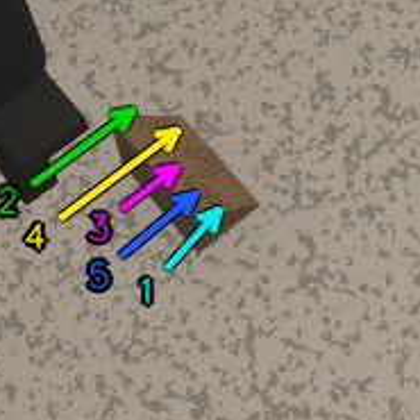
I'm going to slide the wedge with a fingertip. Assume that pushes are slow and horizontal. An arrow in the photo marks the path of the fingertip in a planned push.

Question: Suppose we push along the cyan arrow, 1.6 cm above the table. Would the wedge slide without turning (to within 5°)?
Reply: No
